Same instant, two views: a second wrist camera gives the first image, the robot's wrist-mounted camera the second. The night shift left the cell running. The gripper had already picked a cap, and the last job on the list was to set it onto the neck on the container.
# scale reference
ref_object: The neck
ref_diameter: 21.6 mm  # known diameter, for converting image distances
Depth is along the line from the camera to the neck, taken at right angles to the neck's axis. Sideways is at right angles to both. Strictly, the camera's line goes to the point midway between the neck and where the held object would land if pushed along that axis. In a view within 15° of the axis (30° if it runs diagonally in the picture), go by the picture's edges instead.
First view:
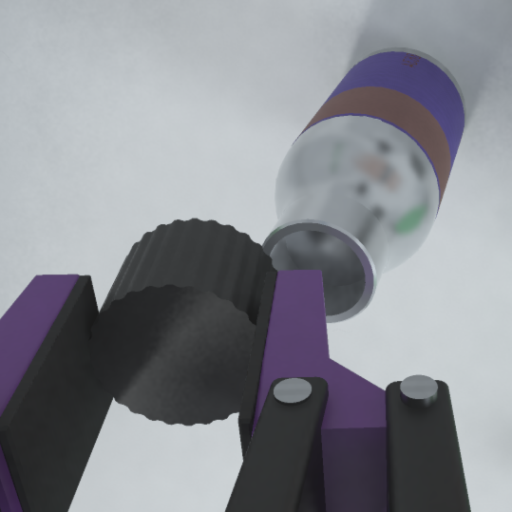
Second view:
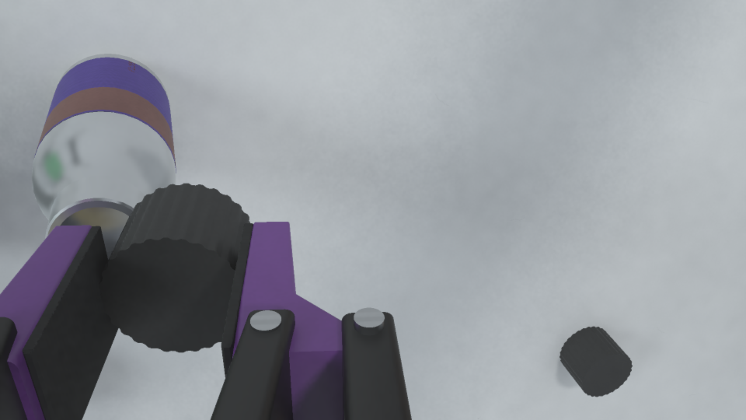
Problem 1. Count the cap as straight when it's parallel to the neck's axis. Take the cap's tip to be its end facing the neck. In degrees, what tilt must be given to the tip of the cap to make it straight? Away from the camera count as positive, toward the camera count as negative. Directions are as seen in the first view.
-7°
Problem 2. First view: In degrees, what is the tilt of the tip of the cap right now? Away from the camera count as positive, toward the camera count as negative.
+7°
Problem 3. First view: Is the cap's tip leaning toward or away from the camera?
It's leaning away from the camera.
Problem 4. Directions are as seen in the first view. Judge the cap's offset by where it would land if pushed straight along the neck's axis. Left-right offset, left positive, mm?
15.6 mm
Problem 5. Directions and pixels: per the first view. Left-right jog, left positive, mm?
-15.6 mm
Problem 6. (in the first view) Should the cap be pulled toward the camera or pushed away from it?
pulled
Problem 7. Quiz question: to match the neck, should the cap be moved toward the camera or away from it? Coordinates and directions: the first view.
Toward it
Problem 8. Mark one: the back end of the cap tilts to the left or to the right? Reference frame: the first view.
right
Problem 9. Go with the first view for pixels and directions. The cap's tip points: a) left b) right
a
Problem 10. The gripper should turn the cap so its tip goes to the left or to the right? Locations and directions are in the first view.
So the tip goes to the right.
